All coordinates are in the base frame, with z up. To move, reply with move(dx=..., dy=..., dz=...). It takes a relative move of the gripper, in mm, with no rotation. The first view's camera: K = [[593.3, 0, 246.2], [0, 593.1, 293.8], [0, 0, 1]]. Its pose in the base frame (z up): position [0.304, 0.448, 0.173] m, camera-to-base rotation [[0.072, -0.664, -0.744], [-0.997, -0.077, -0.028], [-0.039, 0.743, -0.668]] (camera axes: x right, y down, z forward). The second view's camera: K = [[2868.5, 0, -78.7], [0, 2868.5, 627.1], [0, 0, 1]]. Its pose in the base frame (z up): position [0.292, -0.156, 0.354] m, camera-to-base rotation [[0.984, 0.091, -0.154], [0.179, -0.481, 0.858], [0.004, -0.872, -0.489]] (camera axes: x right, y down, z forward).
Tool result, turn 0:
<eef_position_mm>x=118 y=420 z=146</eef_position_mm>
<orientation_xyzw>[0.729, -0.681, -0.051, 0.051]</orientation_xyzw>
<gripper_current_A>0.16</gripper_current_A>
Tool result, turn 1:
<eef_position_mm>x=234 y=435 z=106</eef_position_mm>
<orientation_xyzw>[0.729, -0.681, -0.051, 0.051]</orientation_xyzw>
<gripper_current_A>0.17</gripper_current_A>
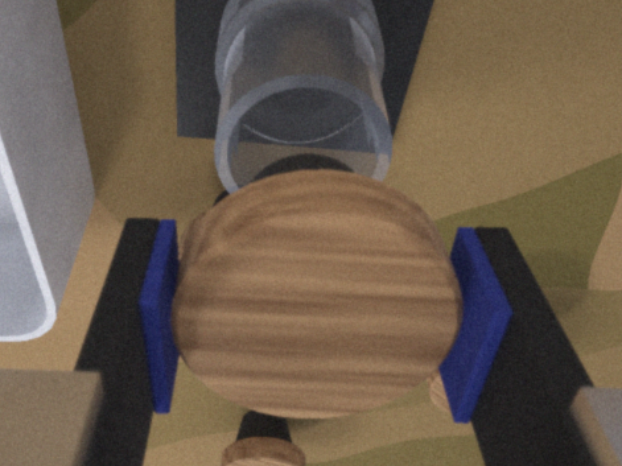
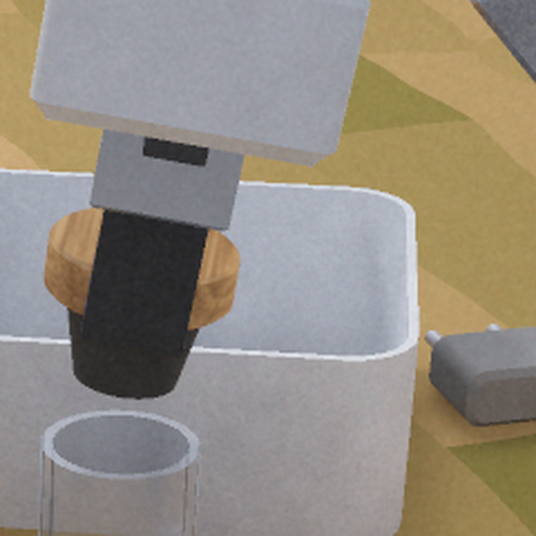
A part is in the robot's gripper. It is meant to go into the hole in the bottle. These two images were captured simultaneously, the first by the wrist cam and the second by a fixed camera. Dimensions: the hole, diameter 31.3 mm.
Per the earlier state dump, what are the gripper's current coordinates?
x=234 y=435 z=106
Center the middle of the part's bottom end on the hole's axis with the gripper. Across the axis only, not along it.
move(dx=0, dy=0, dz=0)
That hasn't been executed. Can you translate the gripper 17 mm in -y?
move(dx=0, dy=-17, dz=0)
